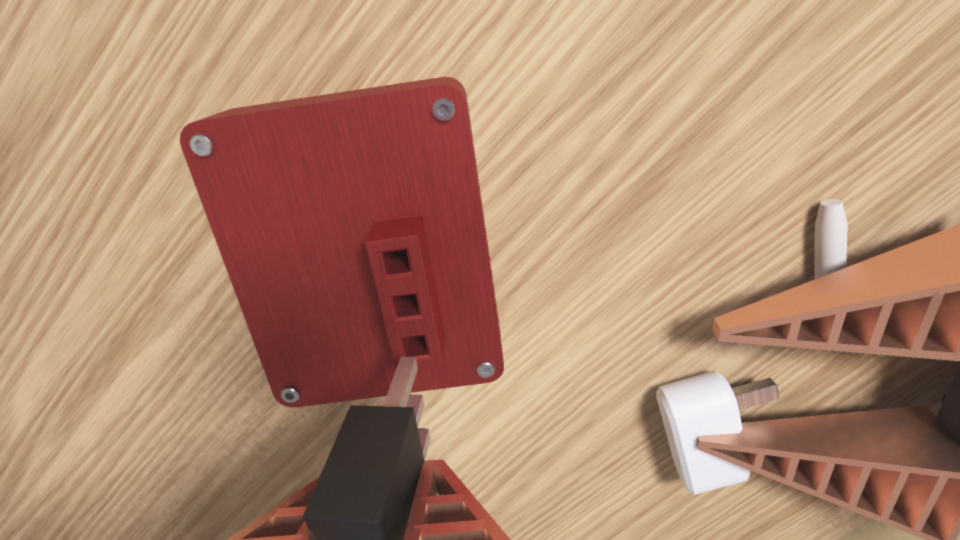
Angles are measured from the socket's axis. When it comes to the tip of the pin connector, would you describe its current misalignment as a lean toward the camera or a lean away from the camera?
Toward
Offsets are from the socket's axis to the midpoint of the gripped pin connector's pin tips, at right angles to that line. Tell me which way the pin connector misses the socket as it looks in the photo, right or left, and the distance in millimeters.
Right, 6.3 millimeters
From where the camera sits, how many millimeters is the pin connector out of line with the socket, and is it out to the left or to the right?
6.3 mm, to the right
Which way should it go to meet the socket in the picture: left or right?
Left
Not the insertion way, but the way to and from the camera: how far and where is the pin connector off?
20.1 mm too far from the camera
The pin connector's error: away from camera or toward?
Away from the camera.
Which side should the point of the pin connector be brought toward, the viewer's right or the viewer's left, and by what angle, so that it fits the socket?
The viewer's left, 6°
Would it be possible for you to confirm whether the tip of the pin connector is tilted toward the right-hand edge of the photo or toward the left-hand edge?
It is tilted toward the right-hand edge.
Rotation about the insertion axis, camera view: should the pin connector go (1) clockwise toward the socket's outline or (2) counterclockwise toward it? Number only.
2
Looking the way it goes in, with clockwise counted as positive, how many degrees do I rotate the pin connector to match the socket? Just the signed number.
-4
